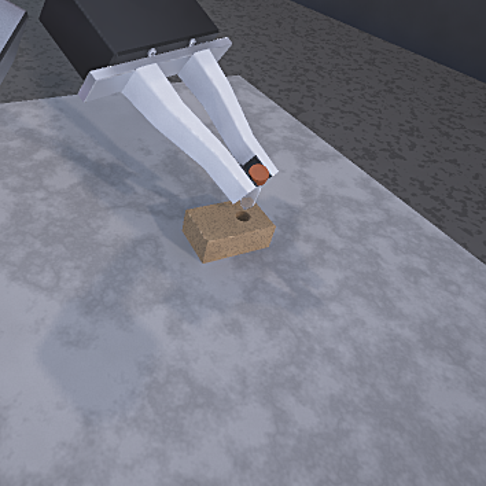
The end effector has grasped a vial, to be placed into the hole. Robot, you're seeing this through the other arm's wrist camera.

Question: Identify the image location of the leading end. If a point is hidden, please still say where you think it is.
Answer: (244, 208)

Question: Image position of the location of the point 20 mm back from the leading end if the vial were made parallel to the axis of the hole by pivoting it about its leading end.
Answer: (252, 181)

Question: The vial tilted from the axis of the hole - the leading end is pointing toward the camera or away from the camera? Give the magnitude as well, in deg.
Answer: Away, 19°

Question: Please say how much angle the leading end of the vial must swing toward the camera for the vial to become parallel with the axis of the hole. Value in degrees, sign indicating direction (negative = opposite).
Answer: 19

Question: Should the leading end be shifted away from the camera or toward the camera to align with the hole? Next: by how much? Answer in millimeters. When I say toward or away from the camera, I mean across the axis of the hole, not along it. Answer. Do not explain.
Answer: Away, 0.2 mm

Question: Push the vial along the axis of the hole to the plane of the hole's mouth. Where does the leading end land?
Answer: (242, 216)

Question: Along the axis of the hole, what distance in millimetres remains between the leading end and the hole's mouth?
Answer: 6.4 mm

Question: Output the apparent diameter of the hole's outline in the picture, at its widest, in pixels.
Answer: 16 px

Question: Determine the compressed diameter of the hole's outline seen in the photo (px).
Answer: 10 px

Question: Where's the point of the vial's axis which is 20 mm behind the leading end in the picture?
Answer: (251, 190)

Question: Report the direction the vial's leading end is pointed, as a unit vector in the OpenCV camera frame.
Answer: [-0.05, 0.49, 0.87]

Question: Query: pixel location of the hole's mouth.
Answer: (242, 216)
